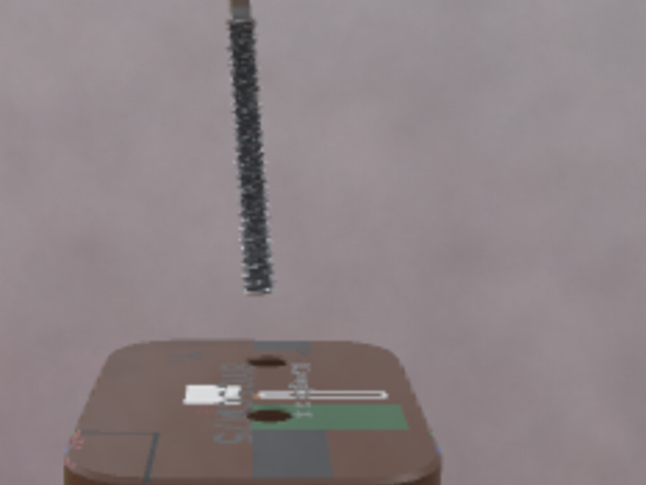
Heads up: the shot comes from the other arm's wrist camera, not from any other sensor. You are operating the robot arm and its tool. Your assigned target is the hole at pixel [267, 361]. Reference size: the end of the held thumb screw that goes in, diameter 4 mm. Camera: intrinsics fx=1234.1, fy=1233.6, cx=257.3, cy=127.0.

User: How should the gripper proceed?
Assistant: Swing the held thumb screw's back end 4 deg to the right and 4 deg nearer to the camera, pivoting on its tip. Move the held thumb screw 0.9 mm to the right and 9.3 mm nearer to the camera. Then push it straight in.
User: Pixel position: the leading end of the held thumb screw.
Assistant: (259, 292)
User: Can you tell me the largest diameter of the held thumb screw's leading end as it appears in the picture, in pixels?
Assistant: 33 px
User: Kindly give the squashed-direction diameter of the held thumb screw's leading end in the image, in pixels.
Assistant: 5 px
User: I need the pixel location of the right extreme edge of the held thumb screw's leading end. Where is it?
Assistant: (276, 291)
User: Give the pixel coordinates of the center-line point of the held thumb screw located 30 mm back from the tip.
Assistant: (241, 32)
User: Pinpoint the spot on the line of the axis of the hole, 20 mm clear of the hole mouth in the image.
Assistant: (268, 177)
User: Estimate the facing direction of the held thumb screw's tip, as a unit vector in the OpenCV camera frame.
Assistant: [0.07, 1.00, 0.01]
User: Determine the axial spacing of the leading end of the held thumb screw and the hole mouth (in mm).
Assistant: 5.5 mm
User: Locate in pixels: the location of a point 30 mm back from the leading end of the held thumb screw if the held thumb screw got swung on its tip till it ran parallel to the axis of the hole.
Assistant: (260, 31)
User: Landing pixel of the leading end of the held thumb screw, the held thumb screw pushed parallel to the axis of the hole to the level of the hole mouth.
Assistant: (259, 339)
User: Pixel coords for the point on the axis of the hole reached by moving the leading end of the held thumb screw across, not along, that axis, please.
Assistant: (267, 311)
